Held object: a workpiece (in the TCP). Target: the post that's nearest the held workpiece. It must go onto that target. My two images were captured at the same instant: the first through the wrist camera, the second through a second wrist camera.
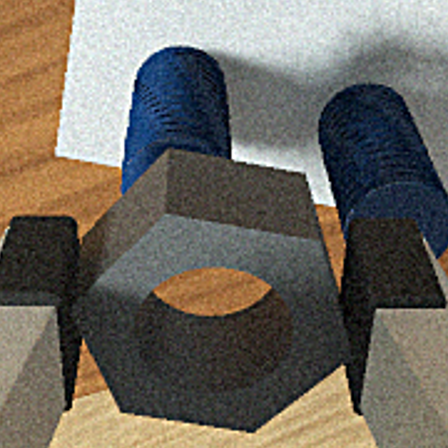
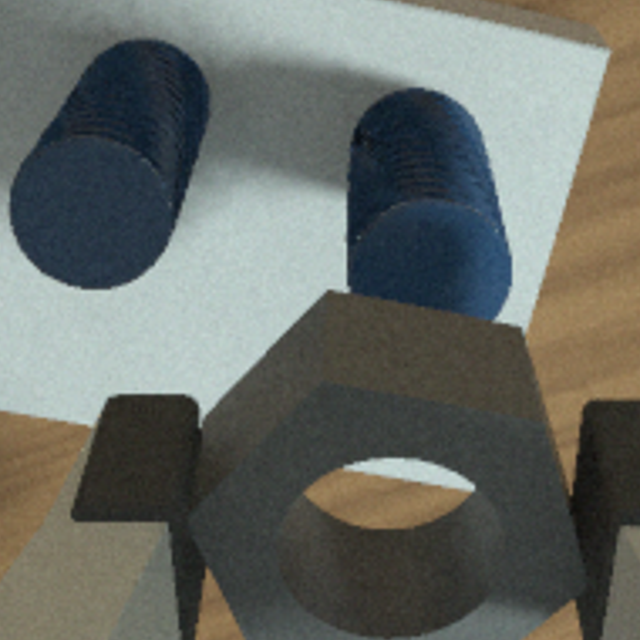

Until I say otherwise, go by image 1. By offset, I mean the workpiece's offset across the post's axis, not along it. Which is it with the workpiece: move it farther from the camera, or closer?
Move it farther from the camera, 5 mm.
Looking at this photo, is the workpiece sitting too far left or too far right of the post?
It's sitting too far right.
